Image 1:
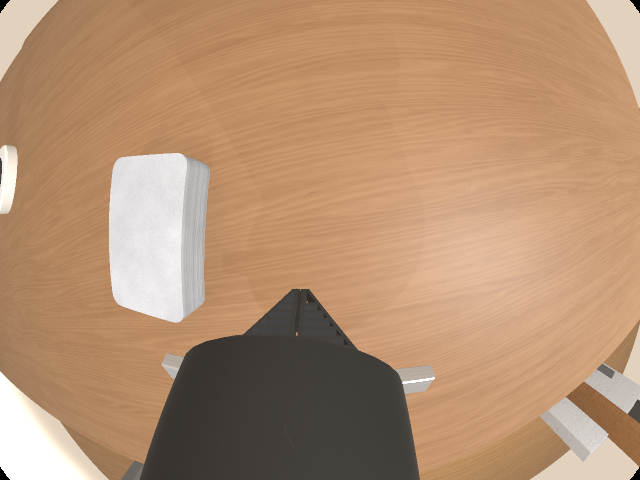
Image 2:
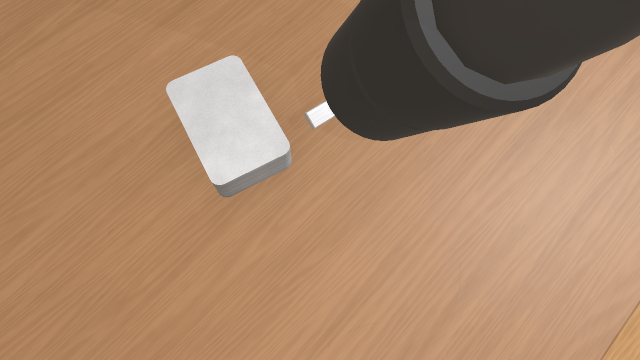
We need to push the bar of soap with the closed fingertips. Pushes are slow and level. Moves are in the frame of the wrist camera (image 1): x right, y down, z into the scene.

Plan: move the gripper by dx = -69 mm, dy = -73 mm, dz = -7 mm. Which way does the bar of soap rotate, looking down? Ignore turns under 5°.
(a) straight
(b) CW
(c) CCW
c
